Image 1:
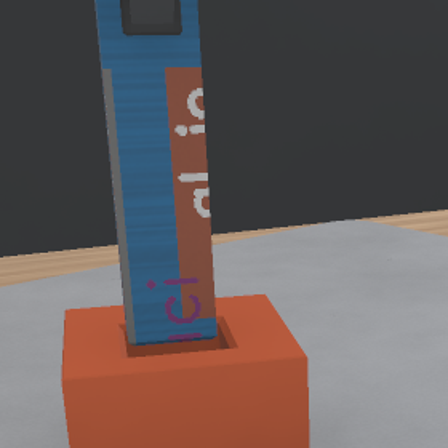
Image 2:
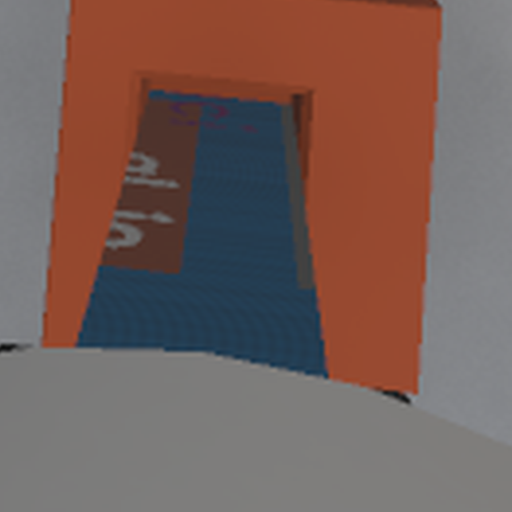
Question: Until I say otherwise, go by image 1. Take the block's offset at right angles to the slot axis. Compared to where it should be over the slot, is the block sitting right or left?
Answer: left
